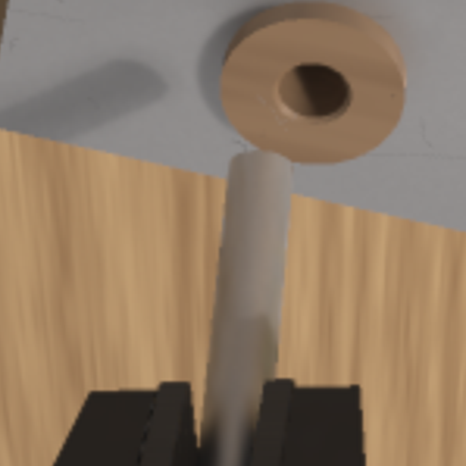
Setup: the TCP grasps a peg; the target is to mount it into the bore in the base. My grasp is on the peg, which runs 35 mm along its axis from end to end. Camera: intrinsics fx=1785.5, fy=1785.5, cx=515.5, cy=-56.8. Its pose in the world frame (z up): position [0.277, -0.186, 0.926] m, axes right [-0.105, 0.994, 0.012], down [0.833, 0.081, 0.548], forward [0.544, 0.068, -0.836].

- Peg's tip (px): (261, 166)
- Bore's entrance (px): (312, 93)
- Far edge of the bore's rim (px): (308, 120)
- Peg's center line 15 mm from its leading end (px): (245, 326)
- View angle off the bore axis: 38°
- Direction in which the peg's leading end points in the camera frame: [0.00, -0.80, 0.60]
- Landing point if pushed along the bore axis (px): (274, 83)

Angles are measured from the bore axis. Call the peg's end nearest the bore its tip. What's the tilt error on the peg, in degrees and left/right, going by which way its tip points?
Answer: 3° left

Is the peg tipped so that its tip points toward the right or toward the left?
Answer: Its tip points toward the left.

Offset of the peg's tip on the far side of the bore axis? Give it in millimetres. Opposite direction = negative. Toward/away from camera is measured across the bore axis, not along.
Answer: -0.6

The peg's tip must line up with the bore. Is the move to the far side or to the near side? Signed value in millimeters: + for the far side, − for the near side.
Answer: 0.6

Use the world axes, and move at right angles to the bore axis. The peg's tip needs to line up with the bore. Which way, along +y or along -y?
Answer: +y

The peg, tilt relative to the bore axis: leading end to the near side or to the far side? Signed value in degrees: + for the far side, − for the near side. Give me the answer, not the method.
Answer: -20

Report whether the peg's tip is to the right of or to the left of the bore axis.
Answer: Left

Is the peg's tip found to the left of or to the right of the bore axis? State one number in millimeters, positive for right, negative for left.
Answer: -3.6

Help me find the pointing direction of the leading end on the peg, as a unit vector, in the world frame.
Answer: [-0.34, -0.03, -0.94]

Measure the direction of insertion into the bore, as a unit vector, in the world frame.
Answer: [0.00, 0.00, -1.00]

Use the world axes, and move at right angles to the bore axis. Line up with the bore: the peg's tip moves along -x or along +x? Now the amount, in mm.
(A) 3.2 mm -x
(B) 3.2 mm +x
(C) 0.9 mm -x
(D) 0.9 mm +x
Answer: D
